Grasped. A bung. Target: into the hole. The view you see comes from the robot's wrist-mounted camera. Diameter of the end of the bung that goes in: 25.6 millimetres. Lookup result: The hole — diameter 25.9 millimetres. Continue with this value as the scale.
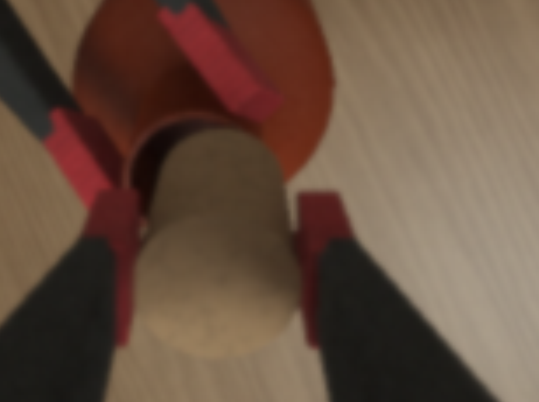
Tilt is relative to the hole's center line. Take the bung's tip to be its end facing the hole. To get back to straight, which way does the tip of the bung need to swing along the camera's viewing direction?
Away from the camera
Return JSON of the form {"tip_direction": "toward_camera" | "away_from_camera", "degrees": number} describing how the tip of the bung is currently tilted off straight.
{"tip_direction": "toward_camera", "degrees": 5.1}
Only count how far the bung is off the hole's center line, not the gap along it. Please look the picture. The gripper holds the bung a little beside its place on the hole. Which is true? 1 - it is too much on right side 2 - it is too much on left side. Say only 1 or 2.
1
